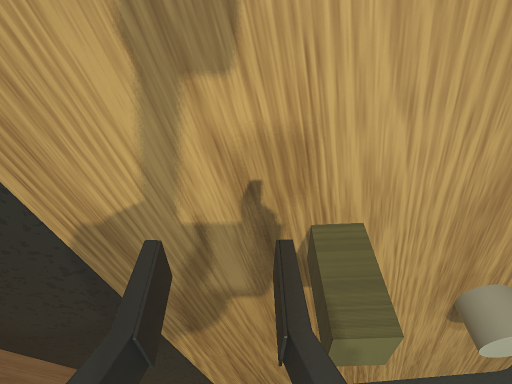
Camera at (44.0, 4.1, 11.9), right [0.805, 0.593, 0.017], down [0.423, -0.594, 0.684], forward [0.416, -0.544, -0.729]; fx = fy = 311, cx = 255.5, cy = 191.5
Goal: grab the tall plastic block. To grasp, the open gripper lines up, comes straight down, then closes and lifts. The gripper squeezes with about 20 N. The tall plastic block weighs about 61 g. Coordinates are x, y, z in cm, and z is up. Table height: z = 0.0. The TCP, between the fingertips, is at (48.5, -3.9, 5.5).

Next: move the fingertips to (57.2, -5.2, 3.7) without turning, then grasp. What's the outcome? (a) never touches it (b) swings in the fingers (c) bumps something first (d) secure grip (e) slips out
d

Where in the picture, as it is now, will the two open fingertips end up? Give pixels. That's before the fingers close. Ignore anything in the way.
(313, 297) and (383, 296)

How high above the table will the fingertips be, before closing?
3.7 cm

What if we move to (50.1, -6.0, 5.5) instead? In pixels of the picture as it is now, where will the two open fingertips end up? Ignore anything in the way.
(179, 297) and (270, 296)

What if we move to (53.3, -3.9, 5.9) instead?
(275, 306) and (367, 305)

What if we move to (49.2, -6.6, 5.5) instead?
(154, 297) and (246, 296)
